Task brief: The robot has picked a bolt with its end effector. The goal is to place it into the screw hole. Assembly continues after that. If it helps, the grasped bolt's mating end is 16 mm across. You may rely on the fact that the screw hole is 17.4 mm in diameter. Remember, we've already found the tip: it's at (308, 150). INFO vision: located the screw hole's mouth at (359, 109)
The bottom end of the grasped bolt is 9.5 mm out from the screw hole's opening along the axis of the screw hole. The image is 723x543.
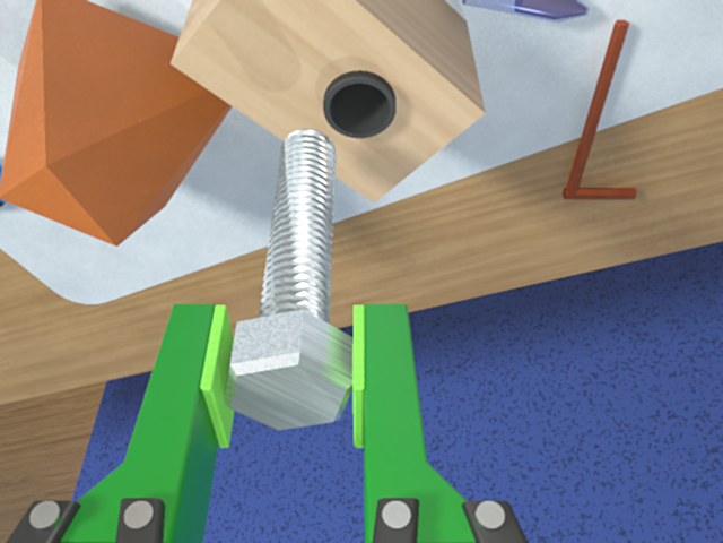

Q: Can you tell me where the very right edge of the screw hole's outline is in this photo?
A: (389, 111)
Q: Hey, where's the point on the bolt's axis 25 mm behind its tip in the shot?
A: (303, 209)
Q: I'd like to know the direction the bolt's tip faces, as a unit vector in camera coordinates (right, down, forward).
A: [0.00, -0.73, 0.68]
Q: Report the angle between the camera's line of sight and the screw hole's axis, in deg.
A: 35
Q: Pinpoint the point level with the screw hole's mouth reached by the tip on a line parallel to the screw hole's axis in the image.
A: (310, 130)
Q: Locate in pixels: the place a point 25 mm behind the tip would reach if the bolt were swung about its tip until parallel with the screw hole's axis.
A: (303, 210)
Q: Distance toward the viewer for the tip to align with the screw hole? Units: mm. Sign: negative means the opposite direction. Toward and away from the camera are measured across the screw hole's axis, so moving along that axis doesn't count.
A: 8
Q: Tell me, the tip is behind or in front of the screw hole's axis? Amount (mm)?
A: 8 mm behind
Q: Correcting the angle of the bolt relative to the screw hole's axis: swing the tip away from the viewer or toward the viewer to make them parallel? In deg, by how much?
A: 1° toward
